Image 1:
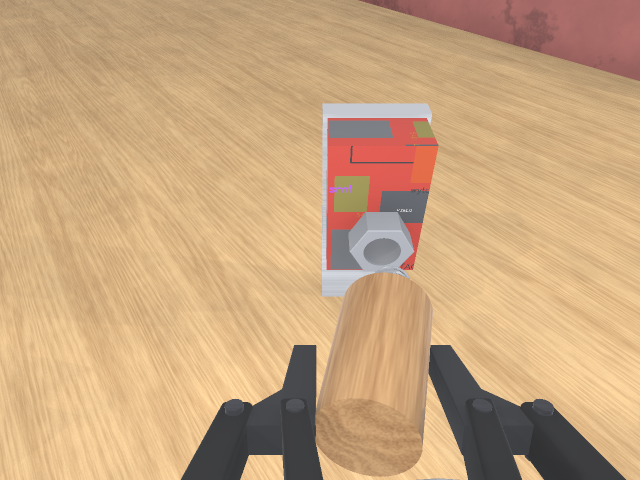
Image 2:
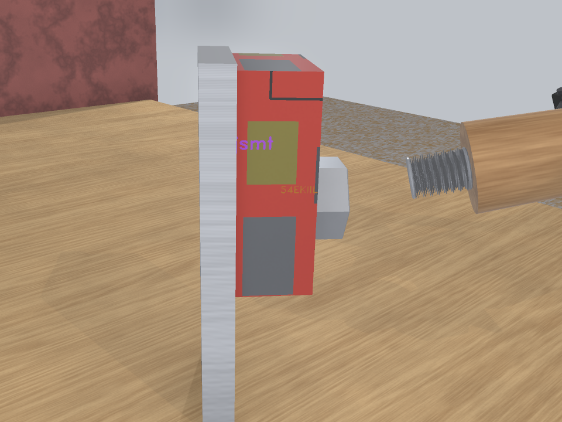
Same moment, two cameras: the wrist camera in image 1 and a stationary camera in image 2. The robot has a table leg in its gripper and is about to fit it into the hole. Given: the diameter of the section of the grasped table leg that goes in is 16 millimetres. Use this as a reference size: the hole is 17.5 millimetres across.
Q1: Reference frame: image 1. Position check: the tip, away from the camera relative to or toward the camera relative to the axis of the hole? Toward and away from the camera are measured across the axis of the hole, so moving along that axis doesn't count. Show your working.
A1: Image 1: tip at (391, 281), hole at (382, 252)
Image 2: tip at (409, 178), hole at (340, 197)
Let g be the gap along the axis, d the offset away from image 1's camera, and s the offset to the right in image 1
s ≈ 1.9 mm
In image 1 it looks 12.3 mm out along the axis: 0.69 g + 0.72 d = 12.3
In image 2 it looks 24.7 mm out along the axis: 0.98 g - 0.11 d - 0.19 s = 24.7
Solving: g = 24.8 mm, d = -6.7 mm
=> toward
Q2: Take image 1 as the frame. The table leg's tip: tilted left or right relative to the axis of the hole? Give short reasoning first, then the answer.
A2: Tip at (391, 281)
50 mm back along its center line: (377, 366)
If it were straight, that would be at (410, 394)
The difference has a component of 27.7 px left
At about 3.19 px/mm, that's 27.7 / 3.19 = 8.7 mm
Its tail end leans asin(8.7 / 50) = 10° that way, so its tip points right
=> right
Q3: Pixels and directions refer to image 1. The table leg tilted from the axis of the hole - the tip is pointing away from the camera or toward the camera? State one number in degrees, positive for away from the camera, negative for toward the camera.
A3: 17
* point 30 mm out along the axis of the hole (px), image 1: (390, 301)
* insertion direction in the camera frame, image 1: [0.00, -0.66, 0.75]
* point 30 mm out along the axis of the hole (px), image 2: (420, 196)
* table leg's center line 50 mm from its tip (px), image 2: (553, 153)
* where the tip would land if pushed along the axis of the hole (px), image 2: (341, 178)
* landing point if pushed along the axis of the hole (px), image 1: (384, 241)
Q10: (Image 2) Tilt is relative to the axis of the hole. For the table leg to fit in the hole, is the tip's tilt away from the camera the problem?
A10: Yes
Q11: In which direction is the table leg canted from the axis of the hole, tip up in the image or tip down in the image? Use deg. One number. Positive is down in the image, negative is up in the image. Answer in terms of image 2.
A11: 9
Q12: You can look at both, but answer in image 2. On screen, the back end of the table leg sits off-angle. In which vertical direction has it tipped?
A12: Up
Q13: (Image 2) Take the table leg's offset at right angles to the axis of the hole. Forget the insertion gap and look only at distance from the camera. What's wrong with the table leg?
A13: Too close to the camera.
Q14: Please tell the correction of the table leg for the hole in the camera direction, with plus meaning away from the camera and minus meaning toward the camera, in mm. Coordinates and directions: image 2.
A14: +1.8 mm
